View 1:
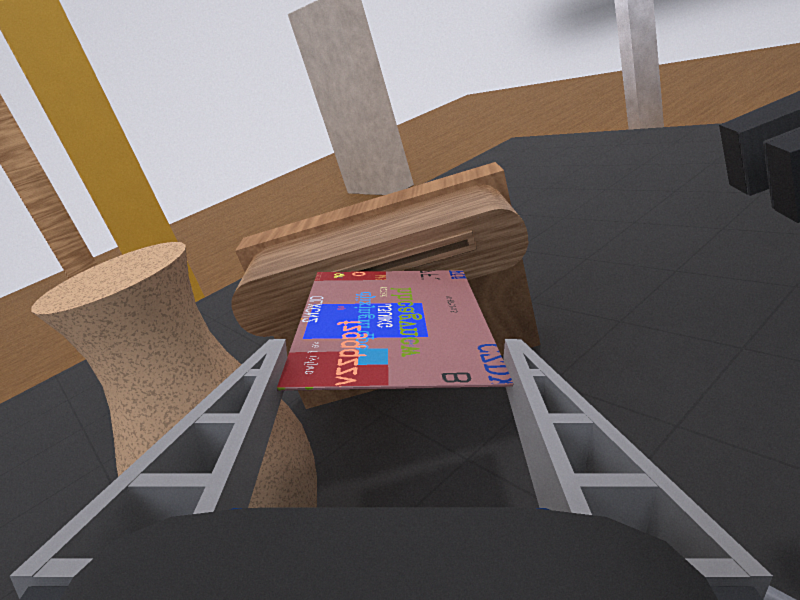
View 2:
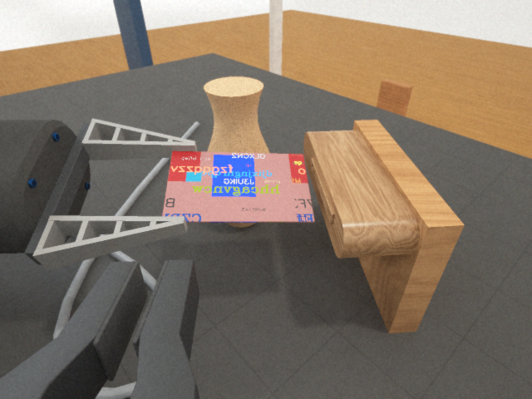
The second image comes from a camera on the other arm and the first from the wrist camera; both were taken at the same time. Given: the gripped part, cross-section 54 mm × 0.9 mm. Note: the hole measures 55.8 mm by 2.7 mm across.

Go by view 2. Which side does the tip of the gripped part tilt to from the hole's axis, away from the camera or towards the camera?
Away
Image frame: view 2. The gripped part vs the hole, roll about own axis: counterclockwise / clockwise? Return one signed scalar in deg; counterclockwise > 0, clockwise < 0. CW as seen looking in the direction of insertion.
-16.3
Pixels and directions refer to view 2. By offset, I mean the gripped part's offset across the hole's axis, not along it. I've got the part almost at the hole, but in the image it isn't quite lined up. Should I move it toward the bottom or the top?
bottom
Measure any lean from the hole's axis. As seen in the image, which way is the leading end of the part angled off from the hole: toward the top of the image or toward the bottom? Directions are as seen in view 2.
bottom
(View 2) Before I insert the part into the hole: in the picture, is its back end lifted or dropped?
Lifted
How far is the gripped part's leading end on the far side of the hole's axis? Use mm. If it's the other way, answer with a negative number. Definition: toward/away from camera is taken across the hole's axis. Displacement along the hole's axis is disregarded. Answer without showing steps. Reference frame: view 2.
+3
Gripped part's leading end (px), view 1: (390, 272)
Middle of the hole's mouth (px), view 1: (397, 262)
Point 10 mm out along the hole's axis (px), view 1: (398, 272)
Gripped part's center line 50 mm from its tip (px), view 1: (392, 325)
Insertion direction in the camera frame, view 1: [-0.05, -0.42, 0.91]
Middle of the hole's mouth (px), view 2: (319, 187)
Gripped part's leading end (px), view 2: (308, 185)
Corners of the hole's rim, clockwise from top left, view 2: (311, 162), (330, 214), (329, 218), (311, 166)
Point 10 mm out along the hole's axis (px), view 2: (303, 188)
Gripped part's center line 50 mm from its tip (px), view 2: (228, 184)
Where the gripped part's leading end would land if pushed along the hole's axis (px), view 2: (318, 185)
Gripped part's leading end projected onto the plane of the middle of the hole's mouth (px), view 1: (389, 265)
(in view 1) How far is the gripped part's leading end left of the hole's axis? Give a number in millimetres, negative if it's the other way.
+3
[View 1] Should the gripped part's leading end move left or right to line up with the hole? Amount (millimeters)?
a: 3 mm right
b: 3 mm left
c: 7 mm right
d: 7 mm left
a
